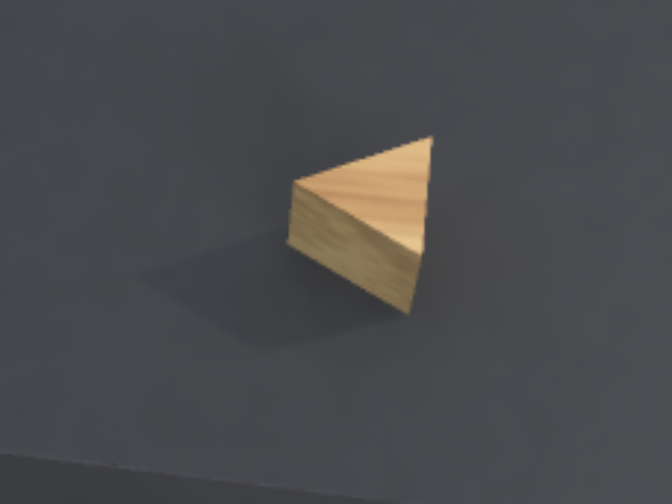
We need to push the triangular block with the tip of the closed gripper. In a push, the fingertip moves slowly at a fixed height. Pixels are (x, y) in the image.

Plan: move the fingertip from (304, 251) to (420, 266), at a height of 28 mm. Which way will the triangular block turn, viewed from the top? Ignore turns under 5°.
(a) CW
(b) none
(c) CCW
c
